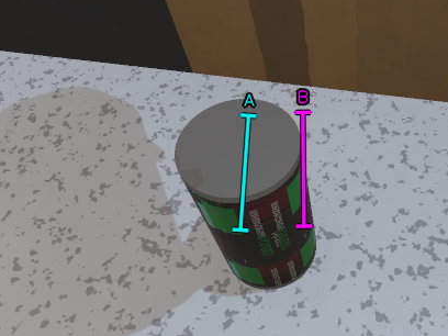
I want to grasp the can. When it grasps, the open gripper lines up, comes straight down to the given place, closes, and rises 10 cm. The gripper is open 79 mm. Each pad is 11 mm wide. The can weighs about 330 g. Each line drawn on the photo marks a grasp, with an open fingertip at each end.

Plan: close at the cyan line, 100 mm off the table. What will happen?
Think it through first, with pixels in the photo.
Open fingertips: (248, 115) and (240, 230)
Way in: clear.
The fingers overlap it by 22 mm from their tips.
Width at the pads: 65 mm
Once gripped, the pads press on it head-on.
Weight: about 330 g
Center of mass: (257, 204), 1 mm horizontally from the middle of where it's gripped
The pads can hold that.
Answer: It's held firmly, and lifts cleanly.
